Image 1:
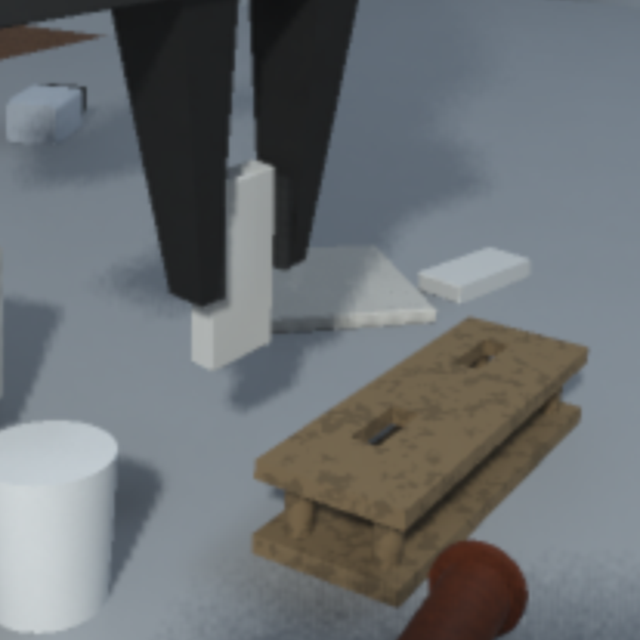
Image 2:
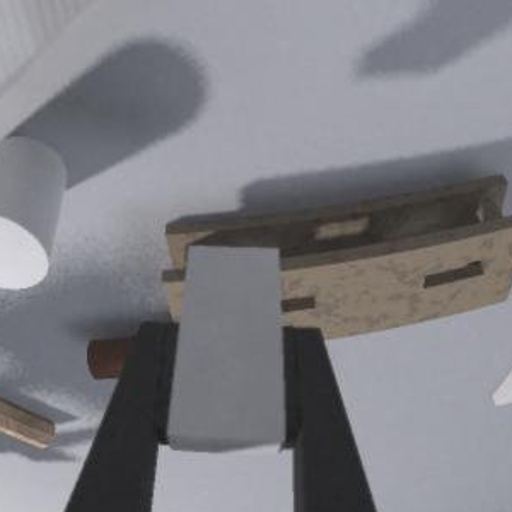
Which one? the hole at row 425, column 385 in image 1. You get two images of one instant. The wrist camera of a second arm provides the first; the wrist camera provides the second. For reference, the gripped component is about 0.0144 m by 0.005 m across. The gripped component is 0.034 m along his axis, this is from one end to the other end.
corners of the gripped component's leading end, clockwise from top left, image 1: (196, 364), (249, 337), (266, 344), (213, 371)
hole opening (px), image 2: (280, 305)
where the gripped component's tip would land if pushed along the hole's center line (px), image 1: (230, 400)
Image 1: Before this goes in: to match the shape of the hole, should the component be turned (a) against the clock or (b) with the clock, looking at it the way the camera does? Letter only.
a
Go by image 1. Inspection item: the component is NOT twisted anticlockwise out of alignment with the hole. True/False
True
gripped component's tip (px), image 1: (232, 353)
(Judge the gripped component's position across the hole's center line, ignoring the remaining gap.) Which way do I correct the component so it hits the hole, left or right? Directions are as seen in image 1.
right
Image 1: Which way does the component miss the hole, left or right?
left
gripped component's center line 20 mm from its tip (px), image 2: (229, 359)
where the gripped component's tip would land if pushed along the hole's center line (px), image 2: (231, 218)
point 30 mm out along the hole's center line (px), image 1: (397, 262)
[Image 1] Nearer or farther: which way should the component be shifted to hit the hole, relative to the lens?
Nearer
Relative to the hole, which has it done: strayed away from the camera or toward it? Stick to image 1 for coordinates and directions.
away
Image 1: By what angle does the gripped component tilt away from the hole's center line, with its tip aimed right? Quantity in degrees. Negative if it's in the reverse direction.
+1
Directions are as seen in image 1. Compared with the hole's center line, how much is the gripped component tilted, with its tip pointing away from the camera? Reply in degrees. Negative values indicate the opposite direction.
+5
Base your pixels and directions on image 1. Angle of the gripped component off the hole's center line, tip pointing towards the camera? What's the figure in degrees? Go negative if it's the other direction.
-5
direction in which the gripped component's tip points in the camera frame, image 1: [-0.08, 0.93, 0.37]
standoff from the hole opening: 9 mm
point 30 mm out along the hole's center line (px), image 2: (298, 431)
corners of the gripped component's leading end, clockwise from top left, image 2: (192, 245), (275, 248), (273, 263), (193, 260)
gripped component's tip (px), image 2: (233, 254)
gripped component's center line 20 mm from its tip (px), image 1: (232, 249)
